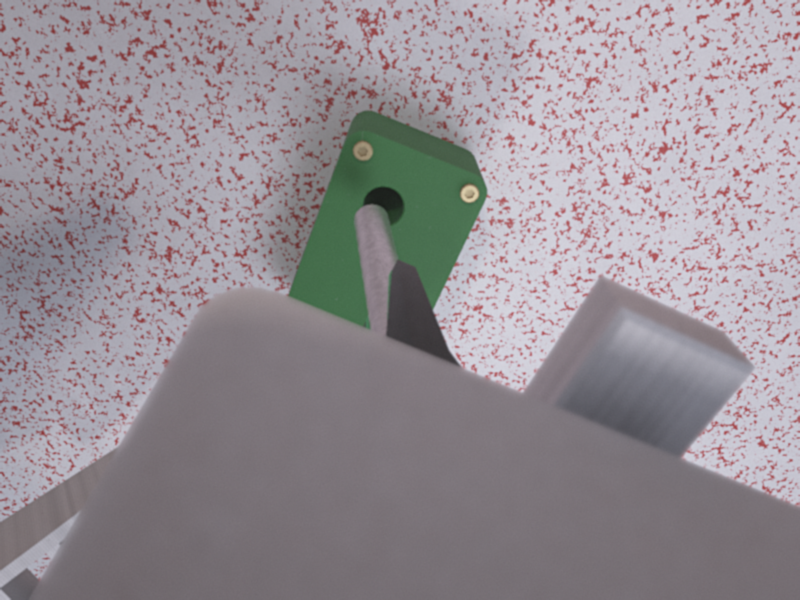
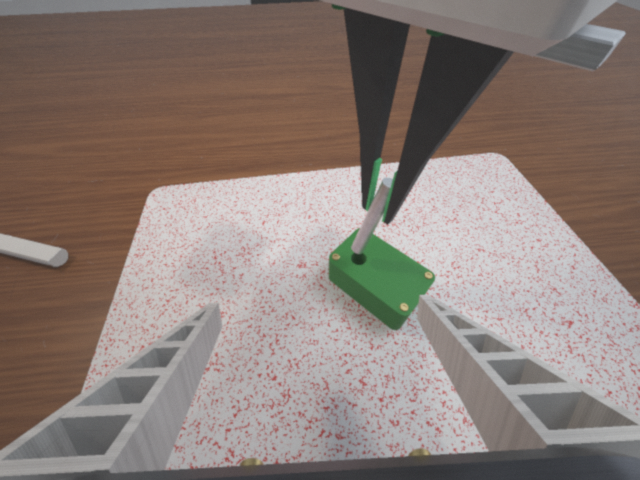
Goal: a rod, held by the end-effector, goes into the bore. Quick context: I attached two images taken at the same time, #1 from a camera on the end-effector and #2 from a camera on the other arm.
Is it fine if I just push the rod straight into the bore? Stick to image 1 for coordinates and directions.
No. Swing the rod's rear end 8.5 degrees left and 9.3 degrees toward the camera, pivoting on its tip. Move the rod 0.30 cm right and 0.13 cm away from the camera. Then slide it straight in.
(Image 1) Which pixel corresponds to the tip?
[371, 220]
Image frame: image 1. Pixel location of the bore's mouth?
[383, 206]
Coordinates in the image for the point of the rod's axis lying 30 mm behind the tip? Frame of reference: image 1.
[383, 282]
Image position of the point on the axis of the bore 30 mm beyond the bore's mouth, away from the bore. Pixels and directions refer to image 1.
[380, 244]
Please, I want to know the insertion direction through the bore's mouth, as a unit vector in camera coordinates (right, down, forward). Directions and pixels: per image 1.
[0.00, -0.44, 0.90]
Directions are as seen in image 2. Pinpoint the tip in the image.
[357, 248]
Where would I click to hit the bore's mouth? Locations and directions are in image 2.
[358, 258]
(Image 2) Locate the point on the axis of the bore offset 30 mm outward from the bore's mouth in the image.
[363, 234]
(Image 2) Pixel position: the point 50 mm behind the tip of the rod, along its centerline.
[384, 195]
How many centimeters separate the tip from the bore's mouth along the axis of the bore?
1.59 cm
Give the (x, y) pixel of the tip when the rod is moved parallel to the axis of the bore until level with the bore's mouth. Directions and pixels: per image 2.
[355, 260]
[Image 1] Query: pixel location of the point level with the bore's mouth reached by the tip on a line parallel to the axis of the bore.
[373, 201]
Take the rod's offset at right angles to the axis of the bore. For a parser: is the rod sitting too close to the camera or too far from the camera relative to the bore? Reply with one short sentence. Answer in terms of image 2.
It is too close to the camera.
